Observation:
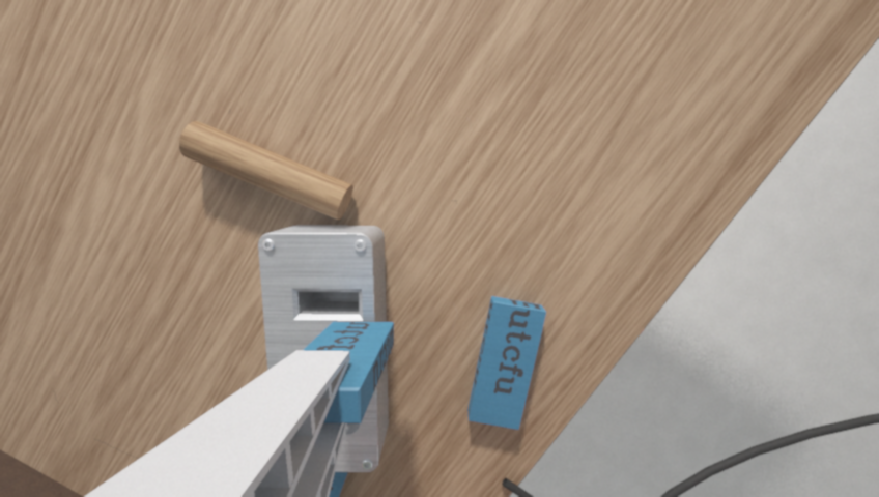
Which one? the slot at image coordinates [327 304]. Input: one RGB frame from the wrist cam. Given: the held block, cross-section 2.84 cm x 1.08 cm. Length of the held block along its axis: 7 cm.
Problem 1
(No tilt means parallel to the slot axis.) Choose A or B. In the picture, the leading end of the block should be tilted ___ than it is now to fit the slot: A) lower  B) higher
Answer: B
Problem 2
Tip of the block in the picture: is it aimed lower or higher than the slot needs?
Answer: lower
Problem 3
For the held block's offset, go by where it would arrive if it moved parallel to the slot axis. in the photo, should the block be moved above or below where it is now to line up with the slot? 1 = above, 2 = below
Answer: 1
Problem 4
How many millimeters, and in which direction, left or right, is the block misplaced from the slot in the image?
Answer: 17.4 mm, right
